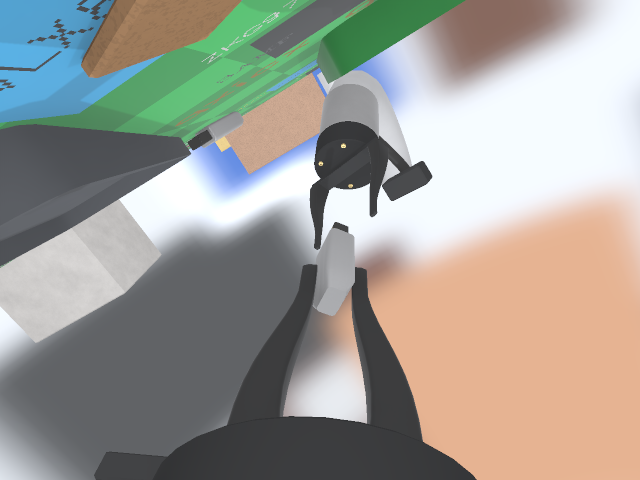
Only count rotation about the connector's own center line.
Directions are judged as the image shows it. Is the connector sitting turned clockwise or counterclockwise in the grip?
Clockwise
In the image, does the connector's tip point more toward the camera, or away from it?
Away
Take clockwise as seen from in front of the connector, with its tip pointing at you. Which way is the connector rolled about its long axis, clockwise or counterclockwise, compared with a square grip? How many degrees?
Counterclockwise, 20°
